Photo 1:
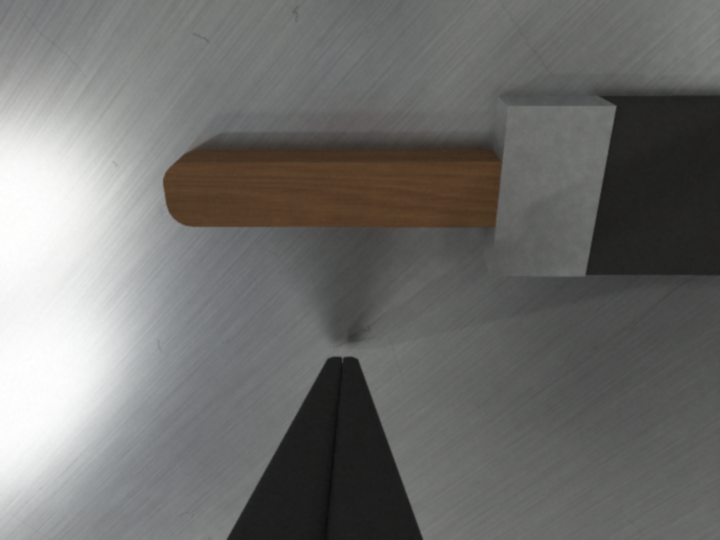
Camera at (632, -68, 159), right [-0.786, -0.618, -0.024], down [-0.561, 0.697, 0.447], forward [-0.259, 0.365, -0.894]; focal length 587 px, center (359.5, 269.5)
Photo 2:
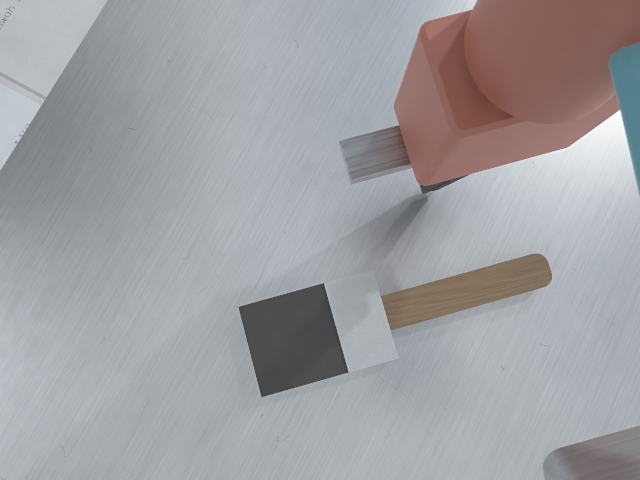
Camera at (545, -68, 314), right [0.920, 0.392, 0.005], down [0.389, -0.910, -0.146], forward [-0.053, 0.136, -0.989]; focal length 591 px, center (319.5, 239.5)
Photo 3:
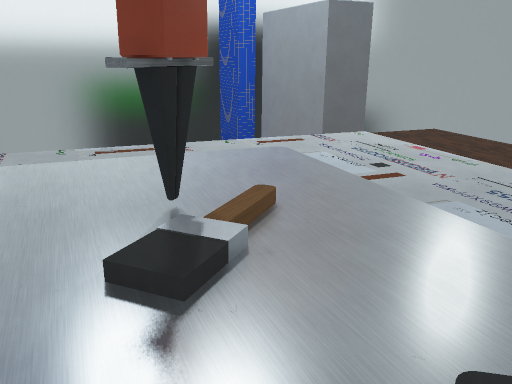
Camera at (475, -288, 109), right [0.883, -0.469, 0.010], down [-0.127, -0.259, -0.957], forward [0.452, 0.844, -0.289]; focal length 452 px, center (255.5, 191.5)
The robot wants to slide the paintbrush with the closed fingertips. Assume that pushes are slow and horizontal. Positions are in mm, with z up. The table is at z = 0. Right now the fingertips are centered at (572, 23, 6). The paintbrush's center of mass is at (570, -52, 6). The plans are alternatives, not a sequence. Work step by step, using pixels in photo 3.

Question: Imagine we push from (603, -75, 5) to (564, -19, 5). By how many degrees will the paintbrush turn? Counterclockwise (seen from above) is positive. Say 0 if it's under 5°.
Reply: Center of mass: (209, 232)
Path: (276, 238) to (182, 220)
Looking along the push, its line passes 14 mm right of the center of mass.
Pushing on the right turns it counterclockwise.
Answer: 29

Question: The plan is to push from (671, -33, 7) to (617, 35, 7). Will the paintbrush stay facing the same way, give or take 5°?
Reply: Center of mass: (209, 232)
Path: (326, 200) to (221, 186)
Looking along the push, its line passes 91 mm right of the center of mass.
Pushing on the right turns it counterclockwise.
Answer: No.

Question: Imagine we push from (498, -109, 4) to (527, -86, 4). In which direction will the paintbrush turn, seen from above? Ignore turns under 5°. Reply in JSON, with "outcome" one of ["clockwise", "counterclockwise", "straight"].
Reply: Center of mass: (209, 232)
Path: (103, 311) to (154, 274)
The line of the push goes through the center of mass.
That leaves almost no lever to turn it.
Answer: {"outcome": "straight"}

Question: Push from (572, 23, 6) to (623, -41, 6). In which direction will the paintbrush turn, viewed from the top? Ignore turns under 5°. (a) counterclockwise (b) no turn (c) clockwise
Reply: Center of mass: (209, 232)
Path: (173, 198) to (276, 214)
Looking along the push, its line passes 48 mm left of the center of mass.
Pushing on the left turns it clockwise.
Answer: c

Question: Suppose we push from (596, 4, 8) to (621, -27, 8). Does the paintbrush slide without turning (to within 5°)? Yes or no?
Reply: Center of mass: (209, 232)
Path: (212, 199) to (263, 206)
Looking along the push, its line passes 55 mm left of the center of mass.
Pushing on the left turns it clockwise.
Answer: No
